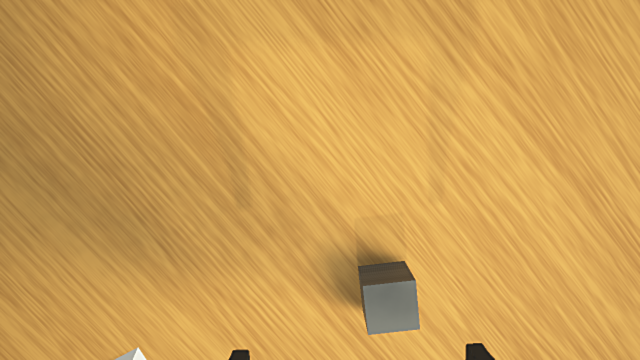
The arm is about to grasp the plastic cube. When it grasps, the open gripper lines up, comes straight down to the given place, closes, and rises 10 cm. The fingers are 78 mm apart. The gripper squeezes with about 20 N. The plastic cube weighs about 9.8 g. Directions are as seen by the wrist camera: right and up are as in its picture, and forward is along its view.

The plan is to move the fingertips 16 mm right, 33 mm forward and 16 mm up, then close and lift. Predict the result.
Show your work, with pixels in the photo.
Open fingertips: (299, 288) and (474, 283)
Their height above the table: 11 mm
Way in: clear.
The fingers overlap it by 11 mm from their tips.
Width at the pads: 22 mm
Once gripped, the pads press on it about 5° from head-on.
Weight: about 9.8 g
Center of mass: (387, 296), 5 mm horizontally from the middle of where it's gripped
The pads can hold that.
Answer: It's held firmly, and lifts cleanly.

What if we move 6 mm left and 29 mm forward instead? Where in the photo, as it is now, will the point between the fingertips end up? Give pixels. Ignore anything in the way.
(337, 325)

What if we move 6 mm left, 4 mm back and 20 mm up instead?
(341, 304)

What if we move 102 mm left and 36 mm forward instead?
(126, 319)
